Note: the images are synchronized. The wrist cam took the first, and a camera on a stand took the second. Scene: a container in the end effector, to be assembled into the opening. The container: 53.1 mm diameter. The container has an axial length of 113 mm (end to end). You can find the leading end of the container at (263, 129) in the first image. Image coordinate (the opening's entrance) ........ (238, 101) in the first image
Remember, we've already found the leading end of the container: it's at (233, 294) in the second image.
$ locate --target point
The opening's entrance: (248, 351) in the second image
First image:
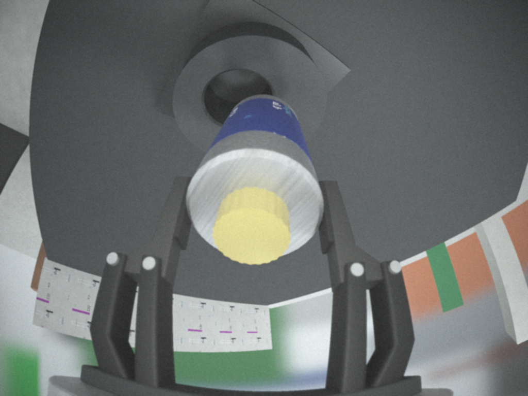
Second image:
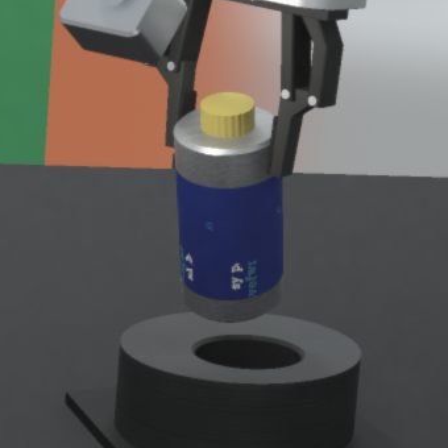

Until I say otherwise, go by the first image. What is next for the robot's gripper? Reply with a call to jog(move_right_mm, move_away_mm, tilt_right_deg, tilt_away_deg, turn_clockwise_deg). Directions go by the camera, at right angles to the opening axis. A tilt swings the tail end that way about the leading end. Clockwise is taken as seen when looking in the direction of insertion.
jog(-17.4, -9.3, 6, 21, 0)
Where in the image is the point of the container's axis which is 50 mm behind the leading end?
(259, 157)
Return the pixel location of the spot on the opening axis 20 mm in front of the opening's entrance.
(238, 116)
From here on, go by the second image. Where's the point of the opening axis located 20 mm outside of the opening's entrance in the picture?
(251, 313)
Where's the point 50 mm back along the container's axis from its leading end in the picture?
(230, 214)
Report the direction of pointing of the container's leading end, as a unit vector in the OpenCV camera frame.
[-0.04, 0.89, 0.45]
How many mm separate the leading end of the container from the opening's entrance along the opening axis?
25.0 mm
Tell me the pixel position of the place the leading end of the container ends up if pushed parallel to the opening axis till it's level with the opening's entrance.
(229, 340)
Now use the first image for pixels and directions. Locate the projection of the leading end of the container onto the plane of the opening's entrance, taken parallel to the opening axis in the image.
(260, 110)
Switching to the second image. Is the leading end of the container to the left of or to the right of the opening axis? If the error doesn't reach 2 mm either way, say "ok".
left
